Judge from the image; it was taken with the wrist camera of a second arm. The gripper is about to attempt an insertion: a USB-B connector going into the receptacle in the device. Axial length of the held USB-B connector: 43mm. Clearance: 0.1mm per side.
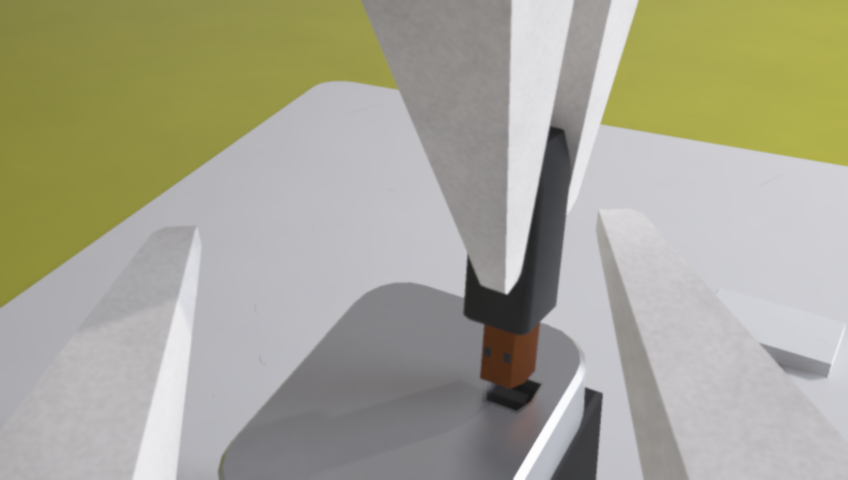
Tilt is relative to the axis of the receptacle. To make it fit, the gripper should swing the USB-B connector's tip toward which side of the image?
Right

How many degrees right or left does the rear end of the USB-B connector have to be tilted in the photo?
4.6° left.

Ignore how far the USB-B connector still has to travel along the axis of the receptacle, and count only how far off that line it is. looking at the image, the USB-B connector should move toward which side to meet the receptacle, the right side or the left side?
the right side

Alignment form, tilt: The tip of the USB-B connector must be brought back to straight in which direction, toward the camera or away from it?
The tip must be brought back 13.9° away from the camera.

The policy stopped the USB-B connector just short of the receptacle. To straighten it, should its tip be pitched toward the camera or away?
Its tip should be pitched away from the camera.

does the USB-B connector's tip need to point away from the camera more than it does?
yes
